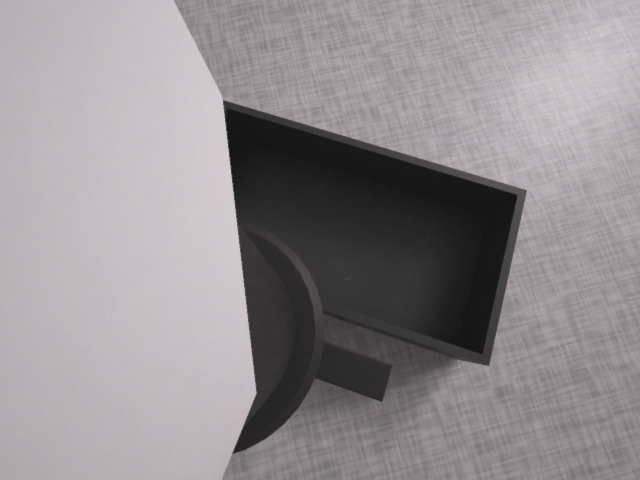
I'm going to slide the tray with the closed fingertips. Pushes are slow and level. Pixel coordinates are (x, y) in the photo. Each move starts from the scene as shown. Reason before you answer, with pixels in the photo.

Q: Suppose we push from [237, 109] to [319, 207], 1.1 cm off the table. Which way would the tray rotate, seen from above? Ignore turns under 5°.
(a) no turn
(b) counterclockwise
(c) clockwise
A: Center of mass: [341, 234]
The line of the push goes through the center of mass.
The fingertip meets that side 57° from head-on, so it slides along it, and the force ends up right of the center of mass.
That turns it counterclockwise.
Answer: b

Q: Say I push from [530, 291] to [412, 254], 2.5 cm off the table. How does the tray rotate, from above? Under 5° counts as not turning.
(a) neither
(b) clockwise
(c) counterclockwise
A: Center of mass: [341, 234]
Looking along the push, its line passes 0.1 cm left of the center of mass.
That leaves almost no lever to turn it.
Answer: a

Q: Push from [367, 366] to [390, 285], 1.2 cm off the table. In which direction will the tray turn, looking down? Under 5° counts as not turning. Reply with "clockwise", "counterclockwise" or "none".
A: Center of mass: [341, 234]
Looking along the push, its line passes 3.5 cm right of the center of mass.
Pushing on the right turns it counterclockwise.
Answer: counterclockwise
